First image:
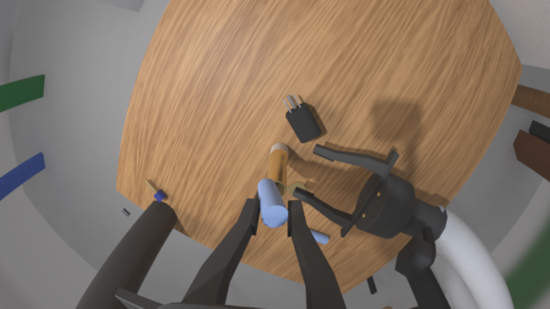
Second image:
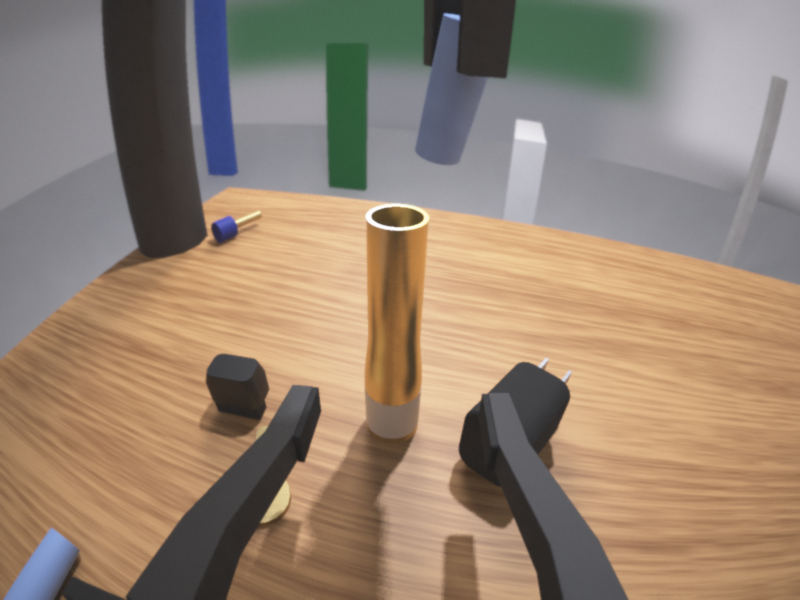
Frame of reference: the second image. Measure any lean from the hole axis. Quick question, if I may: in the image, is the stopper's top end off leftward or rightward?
It is off 10° rightward.

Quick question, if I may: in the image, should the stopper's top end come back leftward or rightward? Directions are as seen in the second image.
It should come back 10° leftward.

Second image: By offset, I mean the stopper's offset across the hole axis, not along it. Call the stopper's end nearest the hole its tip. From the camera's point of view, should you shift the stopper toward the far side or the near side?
The near side

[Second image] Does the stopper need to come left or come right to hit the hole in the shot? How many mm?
Left, 11.7 mm

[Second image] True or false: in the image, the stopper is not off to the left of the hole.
True

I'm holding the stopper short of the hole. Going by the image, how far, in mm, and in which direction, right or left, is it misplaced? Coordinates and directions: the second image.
11.7 mm, right

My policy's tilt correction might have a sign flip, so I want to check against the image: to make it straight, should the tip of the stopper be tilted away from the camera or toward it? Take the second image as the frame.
The tip should be tilted toward the camera.

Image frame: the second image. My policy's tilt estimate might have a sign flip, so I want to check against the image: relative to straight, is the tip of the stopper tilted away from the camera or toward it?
The tip is tilted away from the camera.
